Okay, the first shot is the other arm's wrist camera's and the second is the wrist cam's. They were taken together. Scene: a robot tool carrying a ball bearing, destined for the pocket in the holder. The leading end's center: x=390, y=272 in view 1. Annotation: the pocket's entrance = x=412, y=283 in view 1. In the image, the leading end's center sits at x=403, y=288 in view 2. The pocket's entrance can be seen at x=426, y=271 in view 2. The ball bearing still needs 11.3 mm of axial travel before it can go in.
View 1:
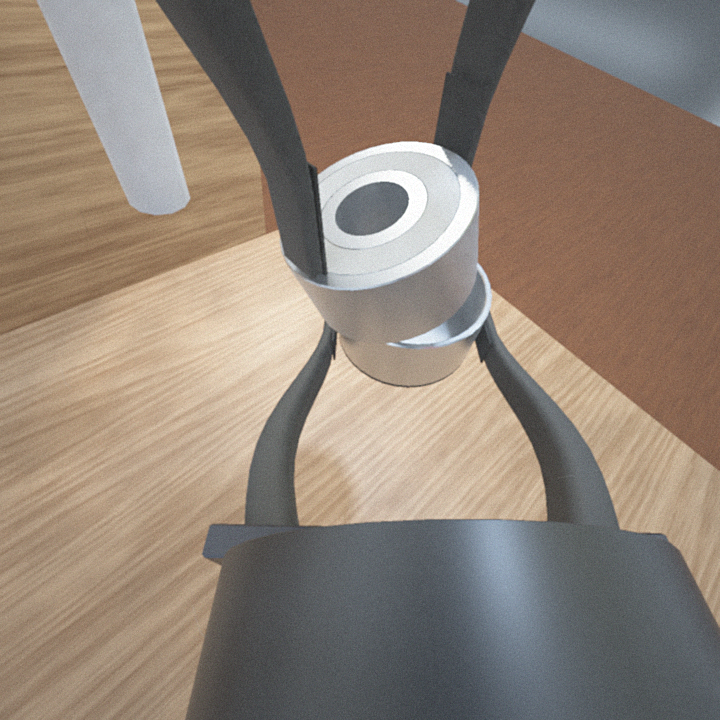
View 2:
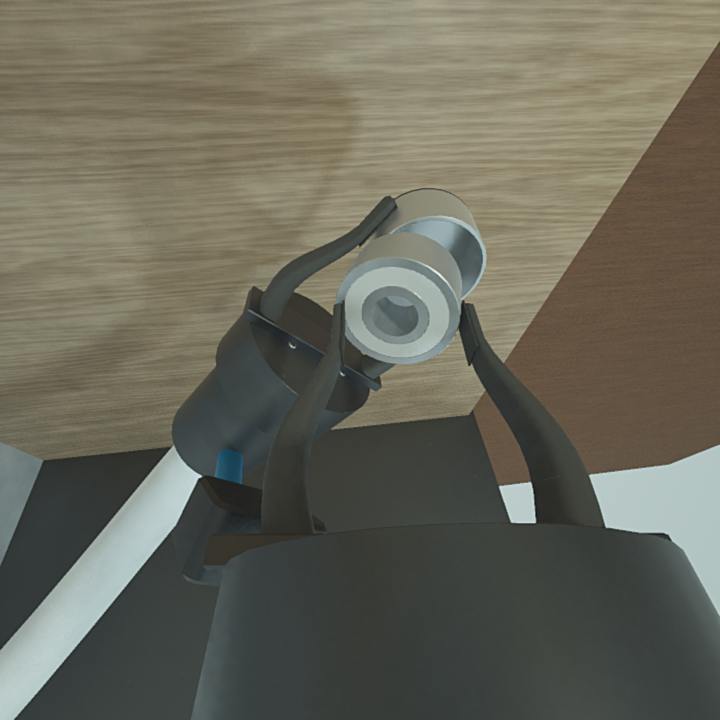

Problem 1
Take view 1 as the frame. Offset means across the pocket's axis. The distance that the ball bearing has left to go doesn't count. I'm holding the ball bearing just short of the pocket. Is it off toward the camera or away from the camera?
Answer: It's off toward the camera.
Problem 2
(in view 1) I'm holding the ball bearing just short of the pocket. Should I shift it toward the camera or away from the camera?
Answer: I should shift it away from the camera.
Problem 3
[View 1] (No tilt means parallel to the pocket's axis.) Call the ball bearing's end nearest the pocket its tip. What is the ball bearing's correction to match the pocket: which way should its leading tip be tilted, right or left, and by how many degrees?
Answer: Left, 16 degrees
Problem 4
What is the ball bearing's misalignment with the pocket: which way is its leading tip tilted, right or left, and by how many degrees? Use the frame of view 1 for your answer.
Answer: Right, 16 degrees
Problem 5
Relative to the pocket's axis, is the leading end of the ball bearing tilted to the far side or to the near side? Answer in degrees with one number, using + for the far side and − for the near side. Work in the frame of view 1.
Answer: 7
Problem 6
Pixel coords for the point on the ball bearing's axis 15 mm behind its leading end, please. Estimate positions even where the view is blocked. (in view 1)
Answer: x=377, y=229
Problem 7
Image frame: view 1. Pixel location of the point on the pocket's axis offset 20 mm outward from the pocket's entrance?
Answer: x=423, y=228
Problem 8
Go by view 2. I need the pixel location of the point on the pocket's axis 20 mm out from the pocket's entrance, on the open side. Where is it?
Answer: x=433, y=303
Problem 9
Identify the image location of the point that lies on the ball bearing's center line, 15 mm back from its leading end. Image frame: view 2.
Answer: x=397, y=307
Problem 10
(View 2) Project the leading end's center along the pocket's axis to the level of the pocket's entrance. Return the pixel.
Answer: x=401, y=271
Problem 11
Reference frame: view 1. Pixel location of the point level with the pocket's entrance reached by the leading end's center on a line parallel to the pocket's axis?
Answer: x=387, y=300
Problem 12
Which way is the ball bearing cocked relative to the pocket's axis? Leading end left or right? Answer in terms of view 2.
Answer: right
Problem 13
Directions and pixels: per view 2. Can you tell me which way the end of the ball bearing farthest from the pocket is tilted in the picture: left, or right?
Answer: Left
